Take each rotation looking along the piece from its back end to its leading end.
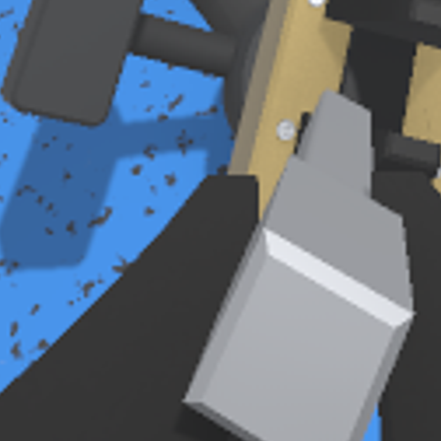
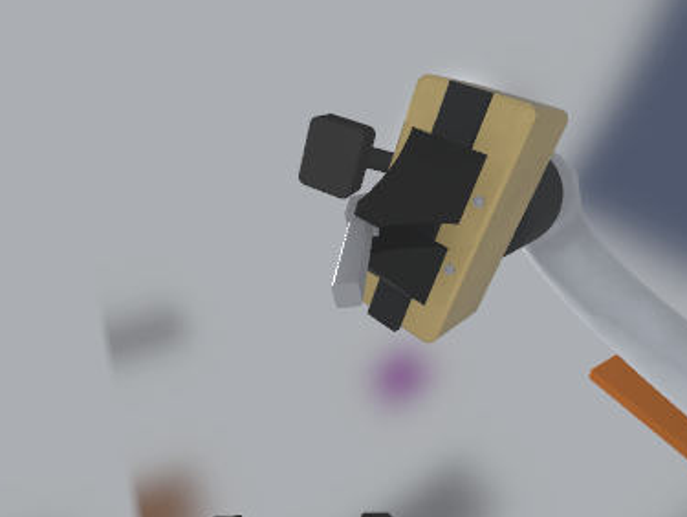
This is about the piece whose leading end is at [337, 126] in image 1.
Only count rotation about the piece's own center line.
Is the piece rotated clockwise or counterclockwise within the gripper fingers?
Clockwise
